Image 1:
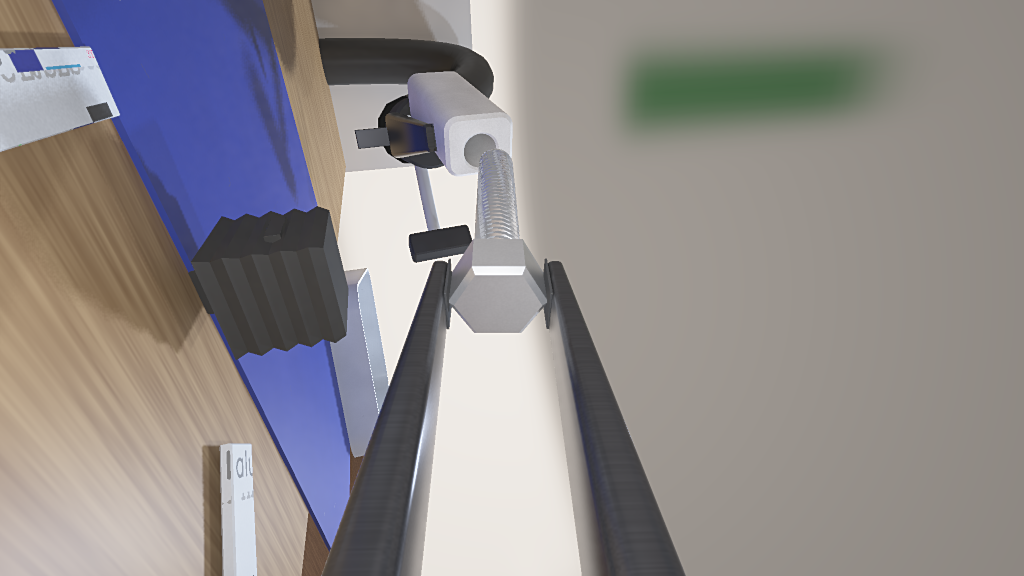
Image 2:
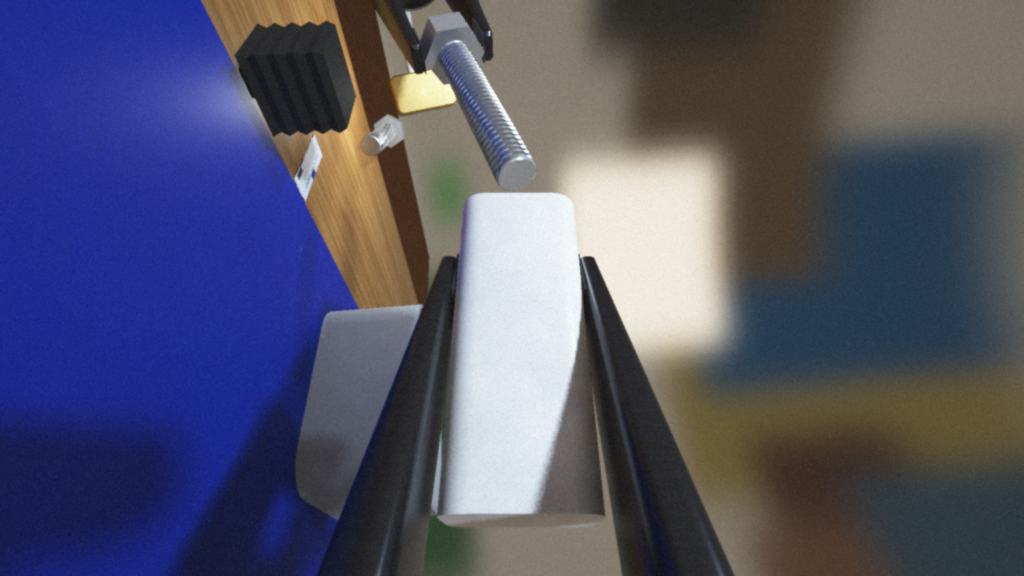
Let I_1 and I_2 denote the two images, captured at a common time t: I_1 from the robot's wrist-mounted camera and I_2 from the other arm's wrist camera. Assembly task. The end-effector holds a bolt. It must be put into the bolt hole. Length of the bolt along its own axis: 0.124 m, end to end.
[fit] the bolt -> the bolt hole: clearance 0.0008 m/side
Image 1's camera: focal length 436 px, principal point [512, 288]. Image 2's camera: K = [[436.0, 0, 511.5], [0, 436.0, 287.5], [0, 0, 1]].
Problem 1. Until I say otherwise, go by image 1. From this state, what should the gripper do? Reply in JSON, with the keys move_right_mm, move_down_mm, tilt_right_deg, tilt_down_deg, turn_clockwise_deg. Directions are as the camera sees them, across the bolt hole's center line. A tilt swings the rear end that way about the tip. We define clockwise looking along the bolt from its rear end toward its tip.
{"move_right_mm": 0.1, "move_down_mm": 2.5, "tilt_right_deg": 20, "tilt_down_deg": 0, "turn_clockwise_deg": 0}
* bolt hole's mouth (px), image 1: [480, 151]
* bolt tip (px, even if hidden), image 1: [495, 164]
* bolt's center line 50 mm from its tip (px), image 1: [496, 205]
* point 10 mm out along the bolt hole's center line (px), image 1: [486, 157]
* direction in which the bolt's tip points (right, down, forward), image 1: [-0.04, -0.62, 0.78]
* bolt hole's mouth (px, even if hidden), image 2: [518, 216]
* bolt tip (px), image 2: [517, 175]
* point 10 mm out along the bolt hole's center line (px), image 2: [517, 199]
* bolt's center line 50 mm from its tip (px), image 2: [483, 111]
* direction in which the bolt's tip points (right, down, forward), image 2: [0.34, 0.79, -0.51]
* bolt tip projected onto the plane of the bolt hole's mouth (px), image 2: [517, 220]
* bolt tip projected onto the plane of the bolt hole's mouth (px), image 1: [480, 147]

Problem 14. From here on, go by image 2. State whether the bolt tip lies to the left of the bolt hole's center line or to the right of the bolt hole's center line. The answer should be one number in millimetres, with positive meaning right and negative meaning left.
0

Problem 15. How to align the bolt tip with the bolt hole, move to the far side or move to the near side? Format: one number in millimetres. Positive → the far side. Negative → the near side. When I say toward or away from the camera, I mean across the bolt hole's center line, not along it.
-2

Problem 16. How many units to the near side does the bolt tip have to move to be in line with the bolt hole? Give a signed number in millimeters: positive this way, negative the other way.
+2
